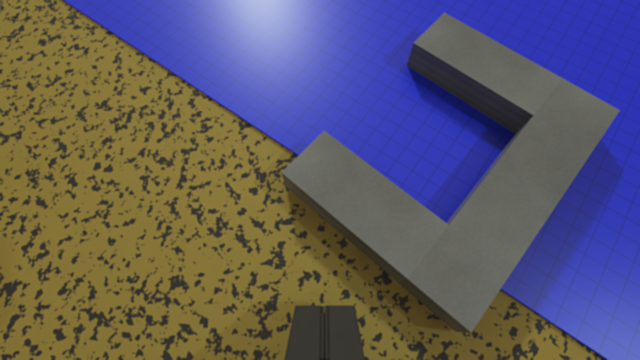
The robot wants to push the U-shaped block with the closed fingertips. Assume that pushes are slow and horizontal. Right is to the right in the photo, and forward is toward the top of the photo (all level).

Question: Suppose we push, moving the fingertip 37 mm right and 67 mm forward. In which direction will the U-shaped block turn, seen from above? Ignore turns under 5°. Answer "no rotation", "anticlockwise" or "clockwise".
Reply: clockwise
